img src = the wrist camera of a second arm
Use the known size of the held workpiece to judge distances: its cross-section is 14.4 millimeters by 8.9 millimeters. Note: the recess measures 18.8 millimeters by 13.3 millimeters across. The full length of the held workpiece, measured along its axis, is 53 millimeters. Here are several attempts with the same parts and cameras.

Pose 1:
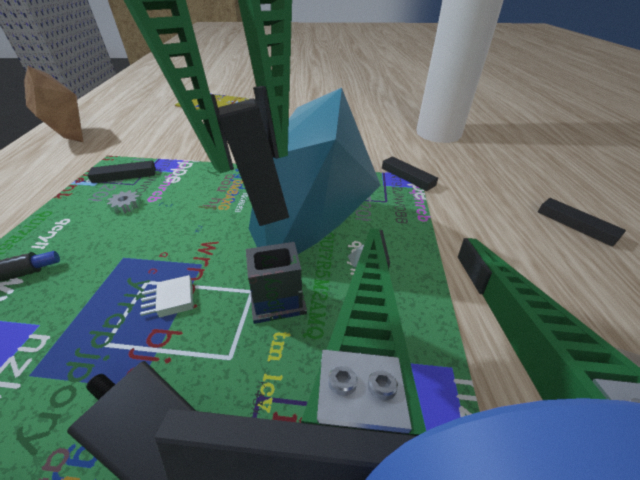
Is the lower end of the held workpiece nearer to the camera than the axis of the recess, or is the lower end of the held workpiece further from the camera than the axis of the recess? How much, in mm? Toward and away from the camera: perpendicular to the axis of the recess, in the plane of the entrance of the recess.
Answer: 3 mm further
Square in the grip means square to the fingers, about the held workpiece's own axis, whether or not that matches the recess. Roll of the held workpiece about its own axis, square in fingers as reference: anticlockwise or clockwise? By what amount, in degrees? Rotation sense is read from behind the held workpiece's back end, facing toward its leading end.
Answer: 15.2° clockwise
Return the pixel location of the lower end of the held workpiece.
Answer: [273, 217]
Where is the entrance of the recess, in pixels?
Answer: [272, 258]
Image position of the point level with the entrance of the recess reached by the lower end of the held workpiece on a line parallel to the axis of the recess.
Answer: [277, 254]
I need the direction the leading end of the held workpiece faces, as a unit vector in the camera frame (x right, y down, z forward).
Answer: [0.14, 0.69, 0.71]

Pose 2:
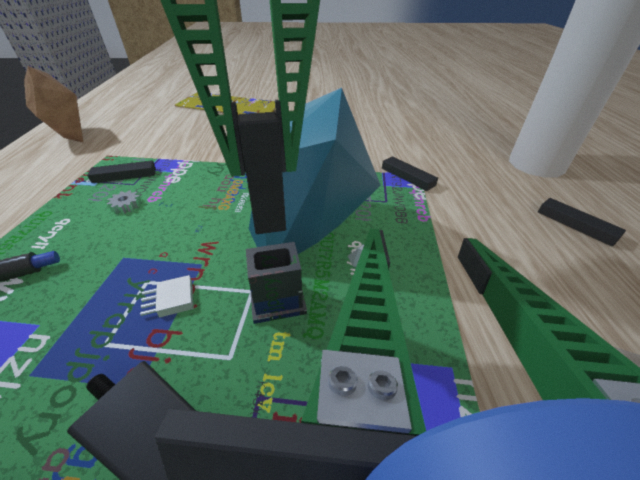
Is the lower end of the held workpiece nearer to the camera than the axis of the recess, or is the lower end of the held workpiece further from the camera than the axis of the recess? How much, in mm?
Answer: 1 mm further
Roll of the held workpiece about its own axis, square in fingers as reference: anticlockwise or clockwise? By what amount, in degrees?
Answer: 2.3° anticlockwise
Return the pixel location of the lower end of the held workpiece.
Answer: [270, 227]
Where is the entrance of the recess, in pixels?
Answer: [272, 258]
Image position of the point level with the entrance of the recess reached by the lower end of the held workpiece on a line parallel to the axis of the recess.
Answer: [273, 257]
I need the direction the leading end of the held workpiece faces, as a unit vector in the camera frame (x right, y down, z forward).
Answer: [-0.02, 0.74, 0.67]

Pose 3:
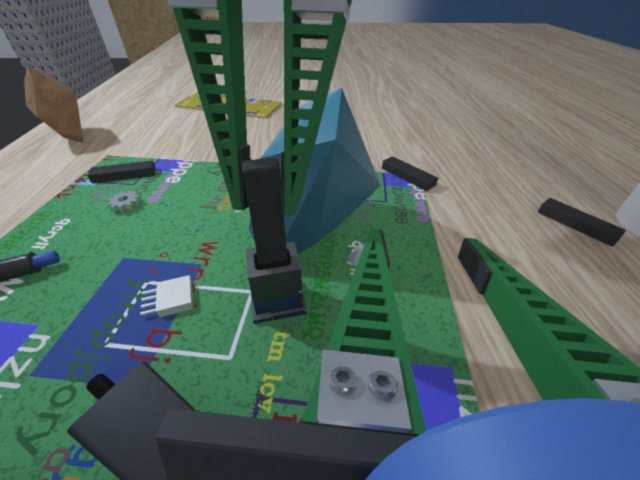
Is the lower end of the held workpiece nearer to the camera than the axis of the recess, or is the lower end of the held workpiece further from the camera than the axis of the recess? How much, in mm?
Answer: 1 mm nearer
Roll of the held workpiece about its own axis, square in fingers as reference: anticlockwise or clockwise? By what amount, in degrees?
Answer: 22.7° anticlockwise
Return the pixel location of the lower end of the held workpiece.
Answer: [272, 257]
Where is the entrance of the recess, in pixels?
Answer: [272, 258]
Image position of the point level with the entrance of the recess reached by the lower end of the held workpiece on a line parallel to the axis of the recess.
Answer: [272, 260]
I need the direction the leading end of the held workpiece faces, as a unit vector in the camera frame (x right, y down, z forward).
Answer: [-0.01, 0.74, 0.67]

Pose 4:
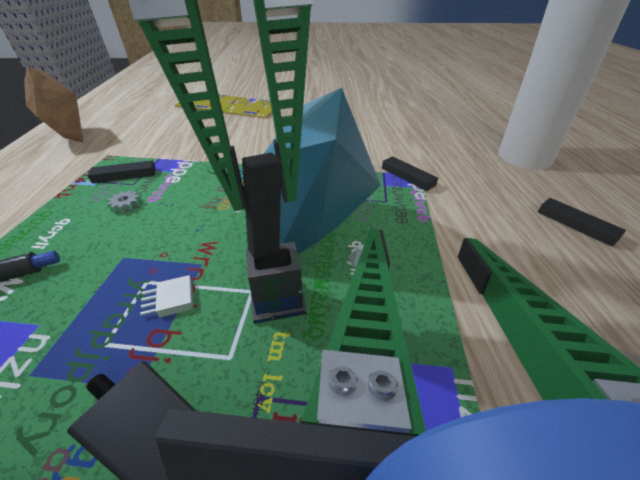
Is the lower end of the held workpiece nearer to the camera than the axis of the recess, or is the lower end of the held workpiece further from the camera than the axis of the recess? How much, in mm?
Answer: 6 mm further
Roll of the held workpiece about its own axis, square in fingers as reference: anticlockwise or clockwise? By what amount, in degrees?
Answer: 19.2° anticlockwise
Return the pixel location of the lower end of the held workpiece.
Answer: [263, 250]
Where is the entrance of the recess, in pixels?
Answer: [272, 258]
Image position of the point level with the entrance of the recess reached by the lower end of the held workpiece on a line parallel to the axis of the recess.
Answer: [263, 252]
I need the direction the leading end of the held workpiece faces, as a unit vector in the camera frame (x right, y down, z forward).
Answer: [-0.10, 0.75, 0.66]

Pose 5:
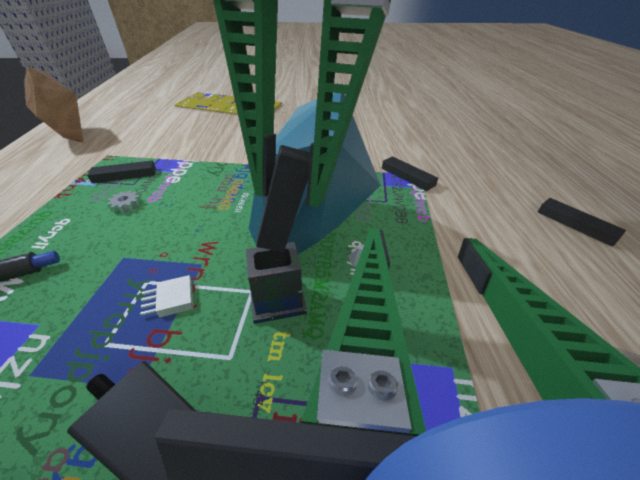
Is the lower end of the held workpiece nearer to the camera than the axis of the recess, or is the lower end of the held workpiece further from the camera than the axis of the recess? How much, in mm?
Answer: 5 mm further
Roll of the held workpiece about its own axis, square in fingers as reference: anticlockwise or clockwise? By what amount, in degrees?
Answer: 22.2° anticlockwise
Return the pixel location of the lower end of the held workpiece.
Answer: [270, 244]
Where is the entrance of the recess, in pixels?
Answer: [272, 258]
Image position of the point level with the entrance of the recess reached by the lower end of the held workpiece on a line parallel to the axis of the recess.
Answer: [271, 251]
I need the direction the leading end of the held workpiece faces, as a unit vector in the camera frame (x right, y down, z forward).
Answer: [-0.30, 0.74, 0.60]
